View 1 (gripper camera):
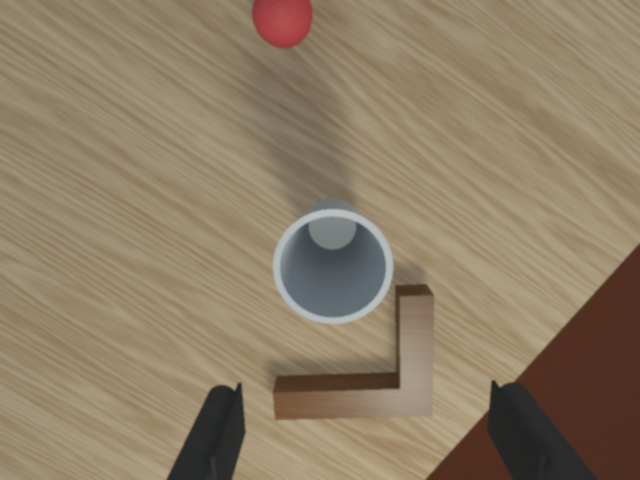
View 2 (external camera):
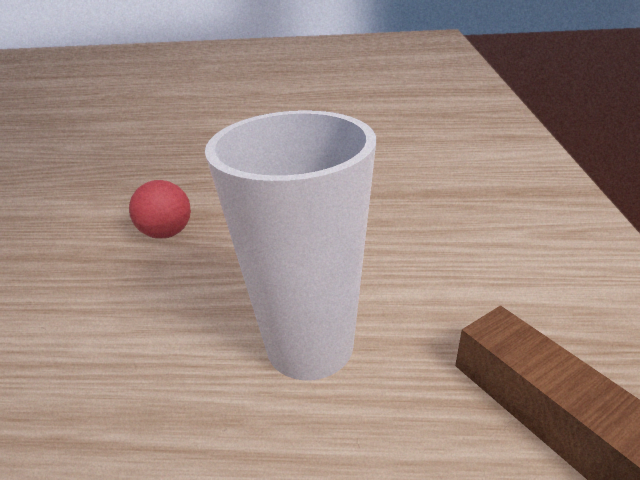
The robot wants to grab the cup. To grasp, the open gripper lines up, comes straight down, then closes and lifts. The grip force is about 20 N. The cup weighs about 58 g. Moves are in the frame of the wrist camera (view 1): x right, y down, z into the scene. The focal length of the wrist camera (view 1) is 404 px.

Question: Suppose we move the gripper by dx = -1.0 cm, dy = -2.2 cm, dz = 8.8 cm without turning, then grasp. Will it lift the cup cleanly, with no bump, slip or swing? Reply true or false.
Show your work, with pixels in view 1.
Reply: Open fingertips: [254, 306] and [405, 304]
Their height above the table: 9.1 cm
Way in: clear.
The fingers overlap it by 1.8 cm from their tips.
They only catch its edge, so the first finger pushes it aside.
Answer: false
